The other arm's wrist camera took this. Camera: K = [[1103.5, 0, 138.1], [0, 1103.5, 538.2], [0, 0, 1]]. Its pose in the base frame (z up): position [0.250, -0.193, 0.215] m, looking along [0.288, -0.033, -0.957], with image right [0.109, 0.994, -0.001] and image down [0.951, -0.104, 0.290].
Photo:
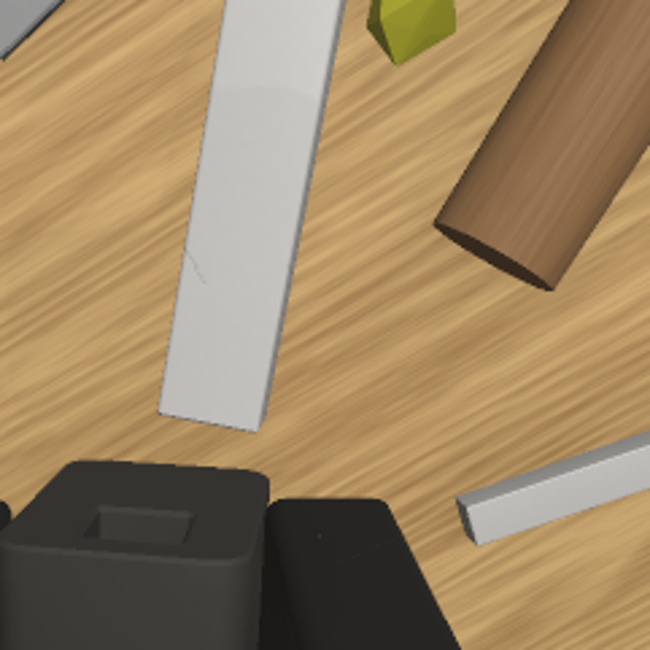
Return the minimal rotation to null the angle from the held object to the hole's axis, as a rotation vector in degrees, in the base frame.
[0, 2, 8]
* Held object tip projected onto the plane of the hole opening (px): [207, 529]
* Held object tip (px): [212, 416]

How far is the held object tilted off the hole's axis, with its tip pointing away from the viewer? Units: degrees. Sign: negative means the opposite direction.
-2

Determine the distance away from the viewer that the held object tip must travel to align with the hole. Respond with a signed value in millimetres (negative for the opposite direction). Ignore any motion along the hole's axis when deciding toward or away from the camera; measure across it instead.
1.1

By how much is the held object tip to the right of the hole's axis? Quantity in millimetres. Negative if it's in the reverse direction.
6.8

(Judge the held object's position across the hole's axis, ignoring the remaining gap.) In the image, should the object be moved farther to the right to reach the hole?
No

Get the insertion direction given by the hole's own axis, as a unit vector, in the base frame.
[0.99, -0.13, -0.03]
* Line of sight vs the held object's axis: 80 degrees

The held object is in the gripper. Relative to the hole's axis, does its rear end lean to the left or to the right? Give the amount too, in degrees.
8 degrees right
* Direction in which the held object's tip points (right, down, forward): [-0.16, 0.95, 0.28]
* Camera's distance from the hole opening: 10.8 cm
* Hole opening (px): [137, 524]
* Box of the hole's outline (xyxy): [78, 506, 192, 543]
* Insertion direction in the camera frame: [-0.02, 0.95, 0.32]
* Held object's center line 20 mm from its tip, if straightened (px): [222, 193]
